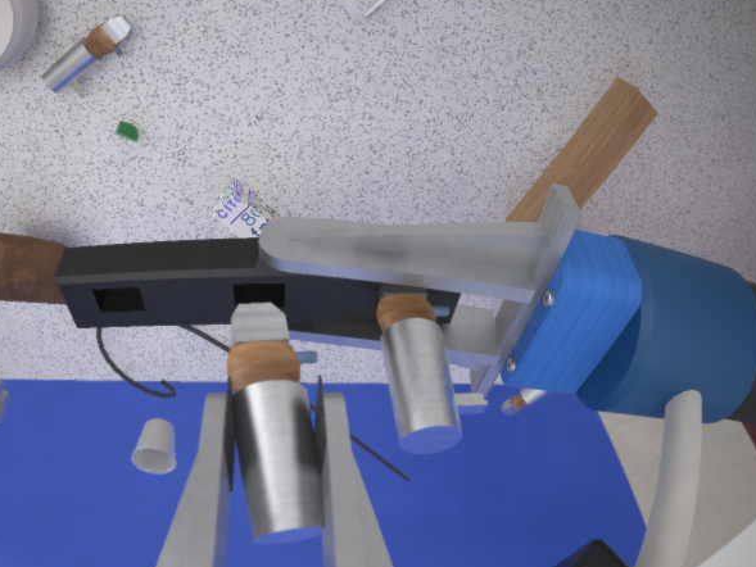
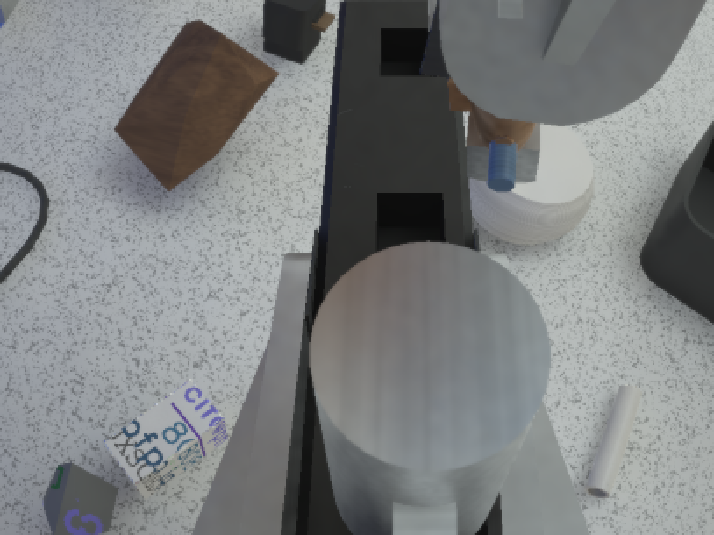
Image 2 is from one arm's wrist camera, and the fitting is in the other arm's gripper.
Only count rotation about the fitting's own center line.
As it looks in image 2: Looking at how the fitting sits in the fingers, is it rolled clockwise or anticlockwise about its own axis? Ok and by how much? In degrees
Clockwise, 8 degrees
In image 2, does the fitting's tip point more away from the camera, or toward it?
Away
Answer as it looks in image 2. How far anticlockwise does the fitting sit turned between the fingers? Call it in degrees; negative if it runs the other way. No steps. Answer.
-8
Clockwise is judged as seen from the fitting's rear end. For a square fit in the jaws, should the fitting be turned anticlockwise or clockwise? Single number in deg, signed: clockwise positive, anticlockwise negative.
-8
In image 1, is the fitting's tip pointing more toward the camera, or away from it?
Away
